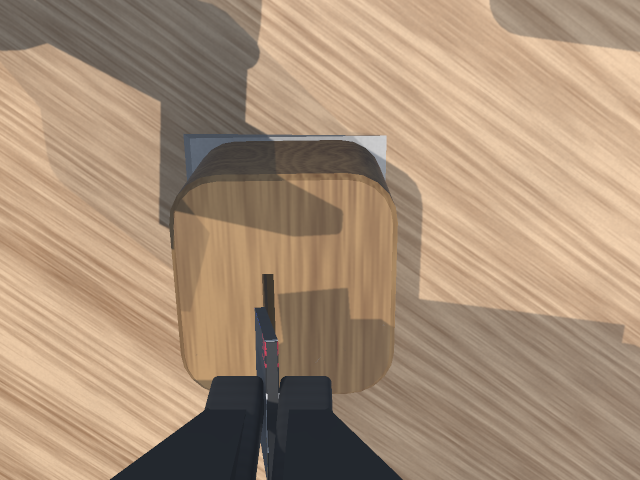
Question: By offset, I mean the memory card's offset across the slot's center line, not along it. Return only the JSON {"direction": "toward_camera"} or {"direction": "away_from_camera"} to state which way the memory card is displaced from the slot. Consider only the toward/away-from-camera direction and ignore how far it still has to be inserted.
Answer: {"direction": "away_from_camera"}
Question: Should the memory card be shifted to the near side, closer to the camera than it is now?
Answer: Yes
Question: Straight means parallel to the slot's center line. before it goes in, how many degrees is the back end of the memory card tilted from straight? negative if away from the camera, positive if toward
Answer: +16°
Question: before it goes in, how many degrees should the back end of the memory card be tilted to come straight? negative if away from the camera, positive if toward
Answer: -16°
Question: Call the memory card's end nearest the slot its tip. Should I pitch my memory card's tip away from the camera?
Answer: No.
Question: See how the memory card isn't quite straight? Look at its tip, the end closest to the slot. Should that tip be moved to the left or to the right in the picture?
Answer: Right
